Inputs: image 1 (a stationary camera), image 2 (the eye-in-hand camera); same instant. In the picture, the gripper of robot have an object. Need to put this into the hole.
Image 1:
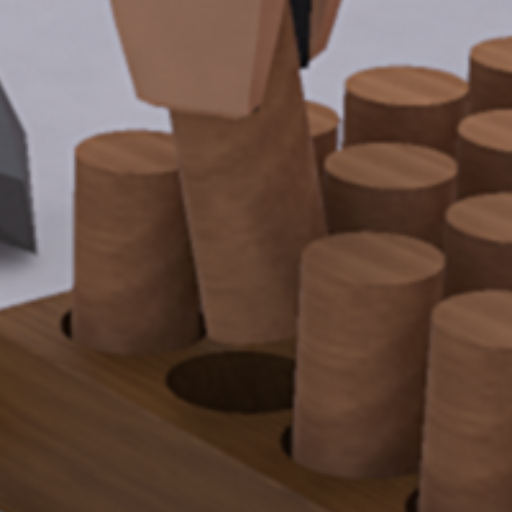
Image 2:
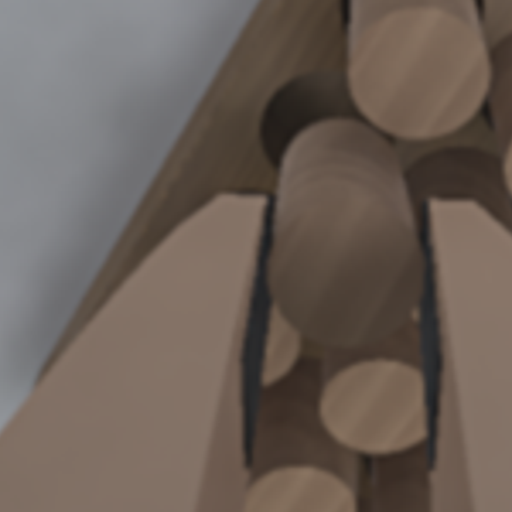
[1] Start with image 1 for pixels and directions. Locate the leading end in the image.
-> (273, 322)
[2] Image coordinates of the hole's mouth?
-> (243, 381)
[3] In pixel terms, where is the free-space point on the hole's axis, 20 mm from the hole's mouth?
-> (248, 273)
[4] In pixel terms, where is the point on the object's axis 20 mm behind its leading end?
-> (254, 209)
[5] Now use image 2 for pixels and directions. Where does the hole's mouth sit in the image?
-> (328, 133)
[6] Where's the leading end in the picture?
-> (341, 176)
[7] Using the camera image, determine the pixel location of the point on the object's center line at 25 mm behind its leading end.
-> (343, 214)
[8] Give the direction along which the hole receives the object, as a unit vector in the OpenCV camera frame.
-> [-0.04, -0.50, 0.87]
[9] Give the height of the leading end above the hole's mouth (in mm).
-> 11
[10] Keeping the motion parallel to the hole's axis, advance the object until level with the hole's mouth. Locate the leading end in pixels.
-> (342, 151)
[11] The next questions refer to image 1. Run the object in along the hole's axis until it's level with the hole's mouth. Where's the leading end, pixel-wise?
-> (270, 379)
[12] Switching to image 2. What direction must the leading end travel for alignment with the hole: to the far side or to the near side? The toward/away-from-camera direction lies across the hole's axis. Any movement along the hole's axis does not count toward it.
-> Near side
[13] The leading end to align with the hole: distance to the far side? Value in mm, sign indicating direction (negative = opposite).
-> -4
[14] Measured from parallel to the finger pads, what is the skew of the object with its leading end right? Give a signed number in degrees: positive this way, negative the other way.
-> -1.9
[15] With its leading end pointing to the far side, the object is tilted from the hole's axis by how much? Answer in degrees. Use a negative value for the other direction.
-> +13.2
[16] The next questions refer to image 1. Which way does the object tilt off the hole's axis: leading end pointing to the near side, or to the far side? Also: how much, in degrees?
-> 6.4 degrees to the near side
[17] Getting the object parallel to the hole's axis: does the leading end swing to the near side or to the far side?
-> Far side
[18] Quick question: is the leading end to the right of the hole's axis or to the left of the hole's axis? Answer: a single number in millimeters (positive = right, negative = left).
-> +5
